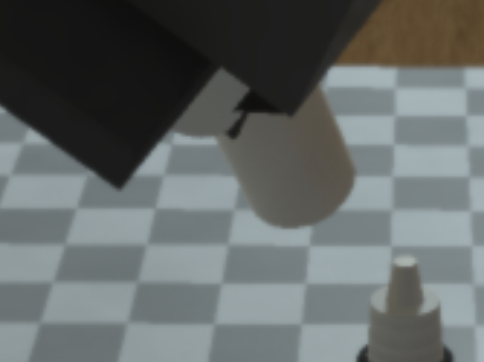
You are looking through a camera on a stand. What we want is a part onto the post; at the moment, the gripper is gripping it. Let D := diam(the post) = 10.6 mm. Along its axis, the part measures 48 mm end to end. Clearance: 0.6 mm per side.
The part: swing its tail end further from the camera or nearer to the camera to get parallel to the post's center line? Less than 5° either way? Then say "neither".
further

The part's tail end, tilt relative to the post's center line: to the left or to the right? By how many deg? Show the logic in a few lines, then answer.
Bottom at (301,183)
10 mm back along its center line: (278,134)
If it were straight, that would be at (298,110)
The difference has a component of 20.0 px to the left
At about 7.87 px/mm, that's 20.0 / 7.87 = 2.5 mm
Its tail end leans asin(2.5 / 10) = 14° that way, so its bottom points to the right
Final answer: left, 14°
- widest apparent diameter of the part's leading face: 113 px
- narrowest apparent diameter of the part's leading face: 86 px
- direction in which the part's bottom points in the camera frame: [0.23, 0.41, 0.89]
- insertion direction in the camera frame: [-0.01, 0.78, 0.62]
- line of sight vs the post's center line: 63°
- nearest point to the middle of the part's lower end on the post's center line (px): (404,183)
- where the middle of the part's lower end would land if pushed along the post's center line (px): (304,260)
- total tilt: 30°
